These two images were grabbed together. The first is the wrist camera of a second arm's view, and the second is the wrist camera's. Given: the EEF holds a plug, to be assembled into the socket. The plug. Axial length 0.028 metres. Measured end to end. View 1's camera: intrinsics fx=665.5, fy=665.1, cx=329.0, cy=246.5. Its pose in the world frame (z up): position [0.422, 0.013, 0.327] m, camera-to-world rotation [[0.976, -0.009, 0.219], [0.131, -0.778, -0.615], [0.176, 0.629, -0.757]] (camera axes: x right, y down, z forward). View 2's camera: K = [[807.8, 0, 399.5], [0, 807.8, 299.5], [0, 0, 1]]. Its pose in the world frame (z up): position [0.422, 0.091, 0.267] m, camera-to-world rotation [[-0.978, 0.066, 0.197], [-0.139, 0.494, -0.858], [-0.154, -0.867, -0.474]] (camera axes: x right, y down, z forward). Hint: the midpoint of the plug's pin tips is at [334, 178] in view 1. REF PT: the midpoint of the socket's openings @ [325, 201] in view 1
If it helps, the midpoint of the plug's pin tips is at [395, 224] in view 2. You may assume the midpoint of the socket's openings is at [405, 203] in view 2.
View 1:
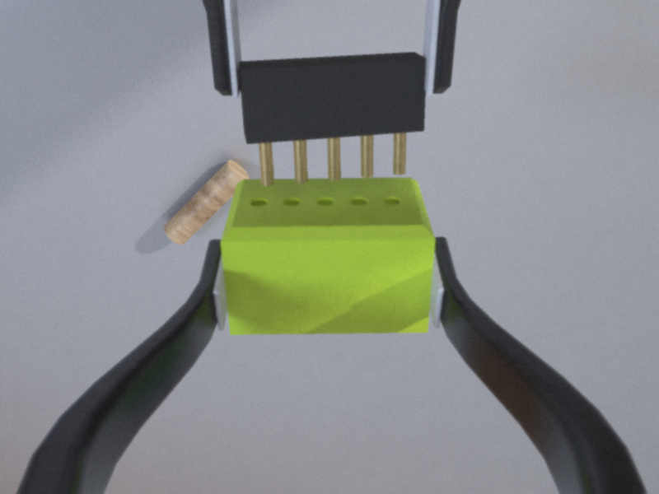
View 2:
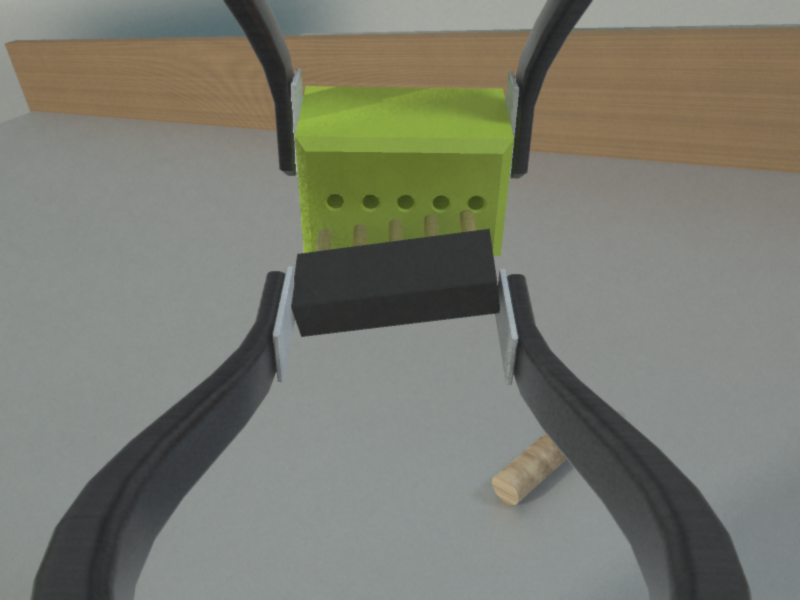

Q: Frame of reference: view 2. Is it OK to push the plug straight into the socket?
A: No. Swing the plug's tail end 4 degrees toward the viewer, pivoting on its leading end. Turn it 10 degrees clockwise, as seen from its tail end. Move the plug 2 mm to the right and 3 mm toward the viewer. Then push it straight in.

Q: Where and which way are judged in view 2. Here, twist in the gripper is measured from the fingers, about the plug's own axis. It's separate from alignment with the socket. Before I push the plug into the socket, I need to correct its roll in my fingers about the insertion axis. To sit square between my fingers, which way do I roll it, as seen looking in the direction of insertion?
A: Clockwise

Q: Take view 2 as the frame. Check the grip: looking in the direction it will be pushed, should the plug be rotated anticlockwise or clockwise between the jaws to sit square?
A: It should be rotated clockwise between the jaws.

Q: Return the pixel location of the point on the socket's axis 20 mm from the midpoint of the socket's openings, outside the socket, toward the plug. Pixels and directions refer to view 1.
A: [324, 120]

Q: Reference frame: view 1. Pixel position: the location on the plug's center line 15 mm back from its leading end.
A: [333, 116]

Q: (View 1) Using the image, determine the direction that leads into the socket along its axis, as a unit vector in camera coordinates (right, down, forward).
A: [0.01, 0.87, 0.49]

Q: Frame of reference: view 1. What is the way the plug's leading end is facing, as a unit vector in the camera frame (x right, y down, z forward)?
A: [0.02, 0.90, 0.43]

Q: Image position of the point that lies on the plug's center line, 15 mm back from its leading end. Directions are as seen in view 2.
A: [395, 268]

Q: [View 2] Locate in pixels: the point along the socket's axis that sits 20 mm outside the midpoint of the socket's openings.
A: [405, 254]

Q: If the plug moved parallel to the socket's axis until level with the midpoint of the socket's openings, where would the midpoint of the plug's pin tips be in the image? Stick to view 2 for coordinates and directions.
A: [395, 212]

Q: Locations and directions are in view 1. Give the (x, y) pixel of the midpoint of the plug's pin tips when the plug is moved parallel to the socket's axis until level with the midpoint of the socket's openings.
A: [334, 196]
